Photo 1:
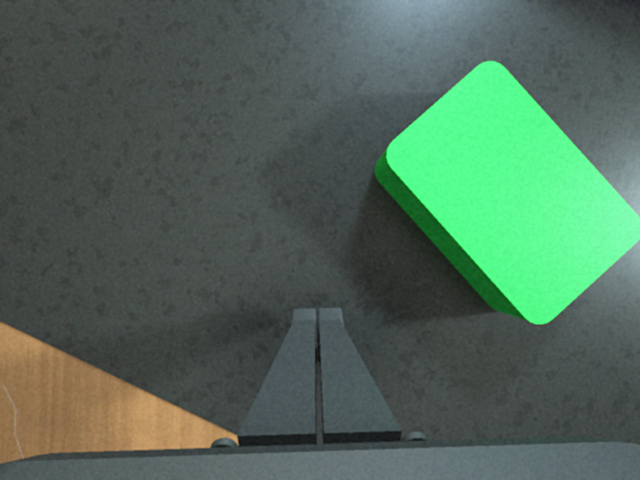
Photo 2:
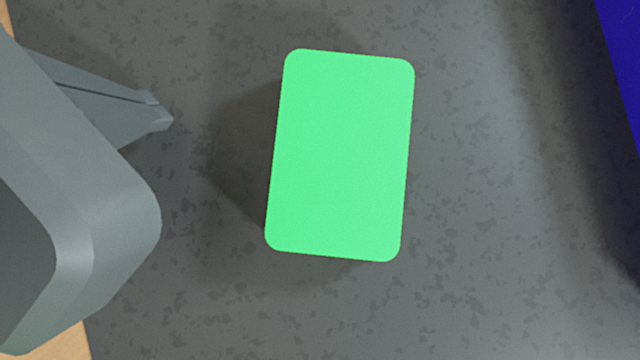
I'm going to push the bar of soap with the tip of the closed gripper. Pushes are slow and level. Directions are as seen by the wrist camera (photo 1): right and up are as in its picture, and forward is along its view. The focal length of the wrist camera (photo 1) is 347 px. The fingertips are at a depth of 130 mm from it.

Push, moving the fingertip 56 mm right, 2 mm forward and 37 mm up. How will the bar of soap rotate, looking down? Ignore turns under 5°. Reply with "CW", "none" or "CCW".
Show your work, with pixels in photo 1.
The push goes from [316, 315] to [464, 216].
In photo 1, it goes mostly right.
The center of mass is at [496, 196].
The push's line passes through the center of mass.
Pushing right, through the center of mass, slides it with almost no turn.
Answer: none
